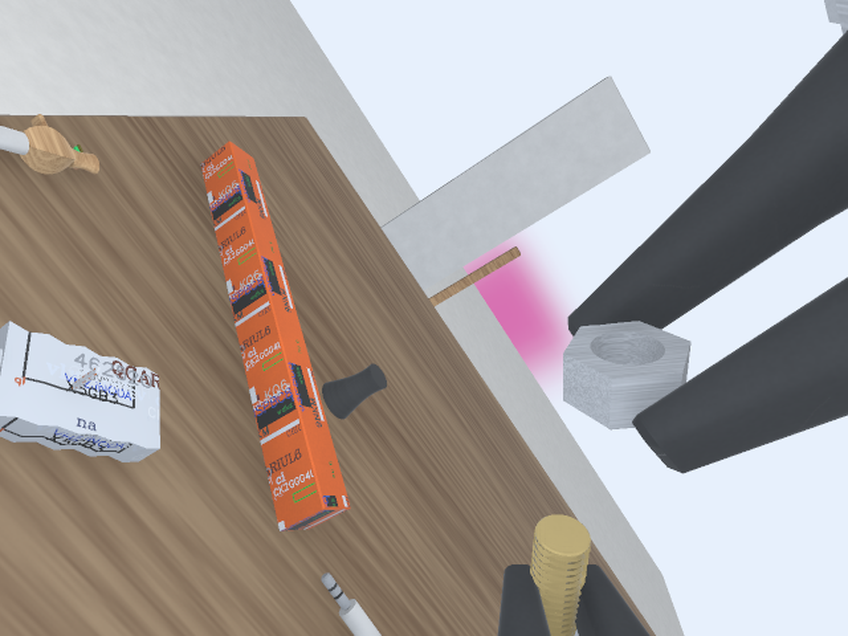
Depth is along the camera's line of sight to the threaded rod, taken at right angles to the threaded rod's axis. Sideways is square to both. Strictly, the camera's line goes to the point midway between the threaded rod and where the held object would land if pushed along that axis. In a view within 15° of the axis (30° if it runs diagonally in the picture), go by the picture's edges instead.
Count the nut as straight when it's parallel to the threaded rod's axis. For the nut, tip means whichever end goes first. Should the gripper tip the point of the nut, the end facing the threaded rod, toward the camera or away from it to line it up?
Toward the camera
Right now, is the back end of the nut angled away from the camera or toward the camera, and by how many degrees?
Toward the camera, 2 degrees
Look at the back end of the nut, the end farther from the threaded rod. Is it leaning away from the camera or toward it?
Toward it
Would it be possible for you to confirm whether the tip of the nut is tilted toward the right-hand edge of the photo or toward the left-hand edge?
It is tilted toward the right-hand edge.
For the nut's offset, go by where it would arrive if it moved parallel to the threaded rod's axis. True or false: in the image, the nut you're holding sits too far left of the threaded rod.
False
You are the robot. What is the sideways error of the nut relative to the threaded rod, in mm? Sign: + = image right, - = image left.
+6.0 mm
